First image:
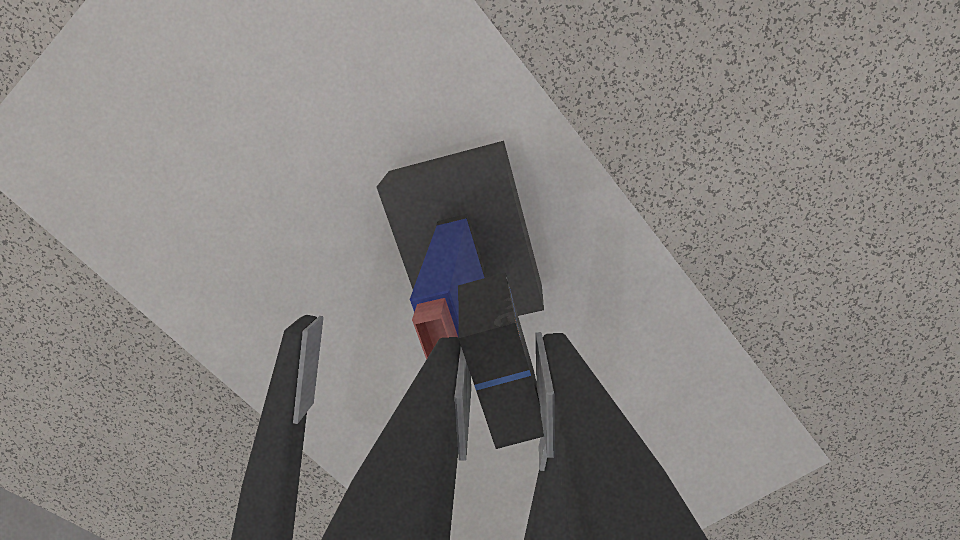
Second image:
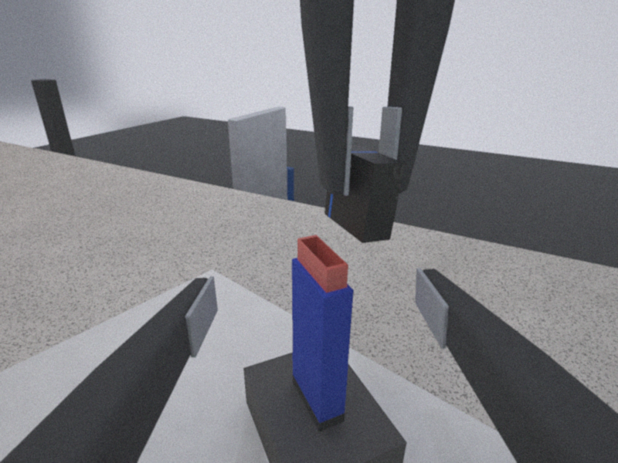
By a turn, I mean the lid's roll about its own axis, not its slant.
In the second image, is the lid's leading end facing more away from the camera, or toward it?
away
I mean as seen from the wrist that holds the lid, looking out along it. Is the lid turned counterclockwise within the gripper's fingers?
yes
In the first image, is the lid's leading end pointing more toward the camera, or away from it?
away
